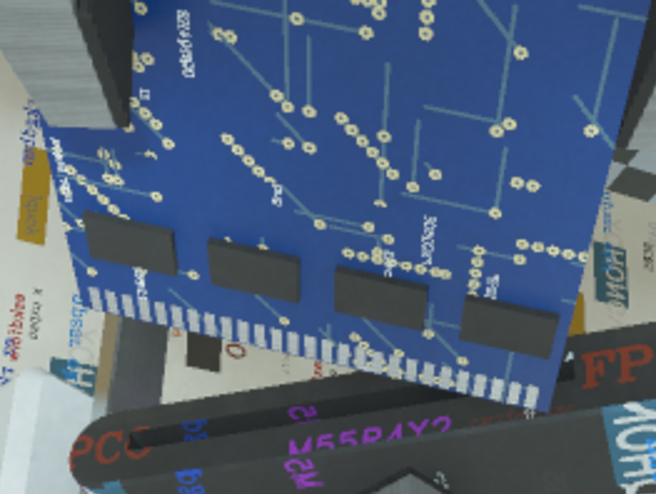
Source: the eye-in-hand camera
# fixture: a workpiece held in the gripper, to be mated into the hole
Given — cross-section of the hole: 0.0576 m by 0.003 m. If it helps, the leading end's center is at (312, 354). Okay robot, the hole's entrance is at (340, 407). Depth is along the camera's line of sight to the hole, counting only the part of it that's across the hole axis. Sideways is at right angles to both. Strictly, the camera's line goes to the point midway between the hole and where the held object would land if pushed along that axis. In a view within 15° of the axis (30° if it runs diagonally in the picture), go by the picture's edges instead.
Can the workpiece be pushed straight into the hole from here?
Not yet. Tilt the workpiece's rear end 17 degrees left and 7 degrees away from the camera, pivoting on its leading end. Twist it 13 degrees counterclockwise, as seen from its rear end. Shift the workpiece 1 mm away from the camera. Then slide it straight in.

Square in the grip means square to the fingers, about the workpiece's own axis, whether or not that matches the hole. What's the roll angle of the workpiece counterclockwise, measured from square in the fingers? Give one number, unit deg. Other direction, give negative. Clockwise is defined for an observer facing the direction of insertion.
-13

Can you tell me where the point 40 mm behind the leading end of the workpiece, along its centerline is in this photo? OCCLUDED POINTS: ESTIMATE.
(311, 53)

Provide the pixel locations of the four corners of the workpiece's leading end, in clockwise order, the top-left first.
(93, 299), (543, 401), (540, 412), (89, 309)

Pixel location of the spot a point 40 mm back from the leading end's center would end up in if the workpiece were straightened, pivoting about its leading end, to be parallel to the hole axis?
(175, 70)

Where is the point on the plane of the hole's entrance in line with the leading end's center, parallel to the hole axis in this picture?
(339, 410)
